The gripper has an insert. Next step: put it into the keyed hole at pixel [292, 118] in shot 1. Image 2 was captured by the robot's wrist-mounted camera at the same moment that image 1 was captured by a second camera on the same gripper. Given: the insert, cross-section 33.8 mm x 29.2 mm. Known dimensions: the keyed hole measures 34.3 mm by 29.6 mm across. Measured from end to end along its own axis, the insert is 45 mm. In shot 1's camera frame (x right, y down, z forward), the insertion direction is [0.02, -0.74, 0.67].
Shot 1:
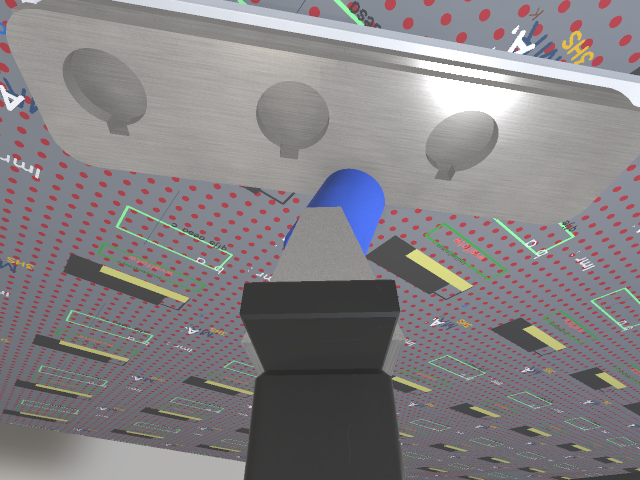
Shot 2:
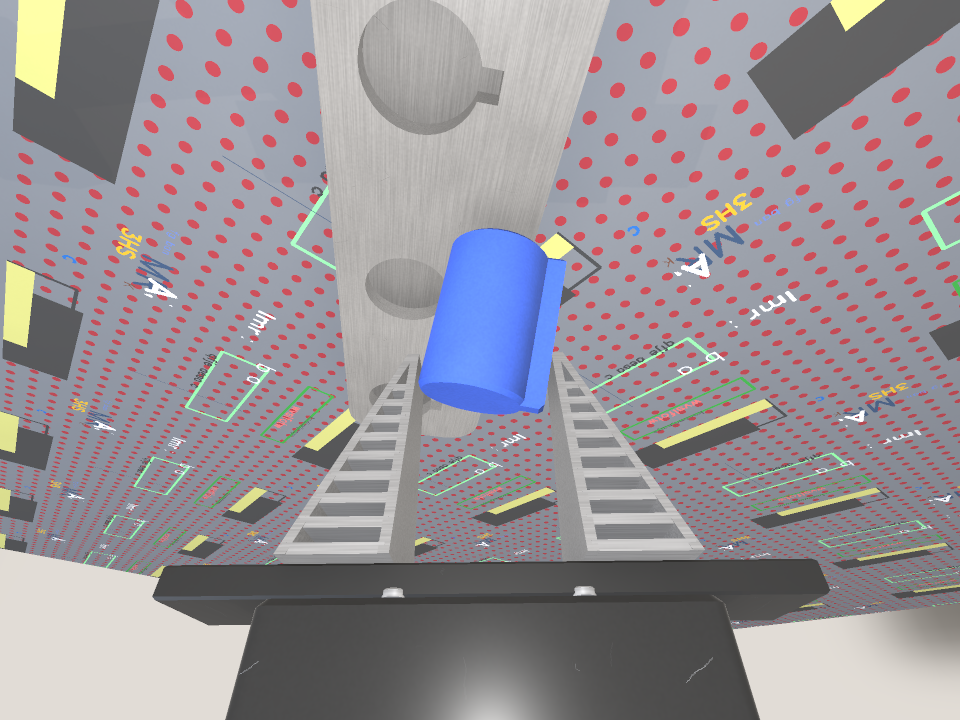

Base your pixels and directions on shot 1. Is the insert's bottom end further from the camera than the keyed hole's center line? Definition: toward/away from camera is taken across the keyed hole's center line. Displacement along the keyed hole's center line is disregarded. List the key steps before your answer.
Shot 1: leading end at (353, 197), keyed hole at (292, 118)
Shot 2: leading end at (500, 256), keyed hole at (407, 291)
Let g be the gap along the axis, d the offset away from shot 1's camera, and s the offset to the right in shot 1
s ≈ 26.2 mm
In shot 1 it looks 28.6 mm out along the axis: 0.48 g + 0.86 d - 0.16 s = 28.6
In shot 2 it looks -15.9 mm out along the axis: 0.7 g - 0.17 d - 0.69 s = -15.9
Solving: g = 10.9 mm, d = 32.0 mm
Final answer: Yes

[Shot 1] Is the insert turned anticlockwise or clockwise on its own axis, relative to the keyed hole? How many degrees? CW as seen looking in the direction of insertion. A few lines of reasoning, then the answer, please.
Across its leading end, its midline runs from (325, 192) to (382, 202)
Matched to the keyed hole, that would run from (325, 187) to (381, 207)
So it's rolled about 10° anticlockwise
Final answer: 10 degrees anticlockwise

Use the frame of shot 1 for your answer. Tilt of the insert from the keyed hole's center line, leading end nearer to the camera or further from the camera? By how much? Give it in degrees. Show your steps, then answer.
Leading end at (353, 197)
10 mm back along its center line: (346, 208)
If it were straight, that would be at (354, 212)
The difference has a component of 2.6 px nearer to the camera
At about 1.72 px/mm, that's 2.6 / 1.72 = 1.5 mm
Its tail end leans asin(1.5 / 10) = 9° that way, so its leading end points further from the camera
Final answer: 9 degrees further

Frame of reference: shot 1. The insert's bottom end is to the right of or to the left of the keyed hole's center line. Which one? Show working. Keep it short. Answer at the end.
Leading end at (353, 197), keyed hole at (292, 118)
Gap along the axis ≈ 11.0 mm
Pushed straight in, it lands at (352, 182)
Its miss has a component of 59.9 px to the right
Scale that way ≈ 2.29 px/mm
Offset = 59.9 / 2.29 = 26.2 mm
Final answer: Right
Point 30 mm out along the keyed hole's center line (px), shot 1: (286, 161)
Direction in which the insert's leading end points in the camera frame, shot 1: [0.34, -0.58, 0.74]
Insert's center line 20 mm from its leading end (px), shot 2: (488, 316)
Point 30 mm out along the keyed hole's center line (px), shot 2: (394, 357)
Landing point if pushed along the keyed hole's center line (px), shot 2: (501, 233)

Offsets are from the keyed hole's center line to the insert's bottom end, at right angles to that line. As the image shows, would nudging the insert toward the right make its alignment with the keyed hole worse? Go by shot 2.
Yes

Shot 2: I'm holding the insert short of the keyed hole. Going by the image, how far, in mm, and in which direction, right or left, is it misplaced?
28.4 mm, right
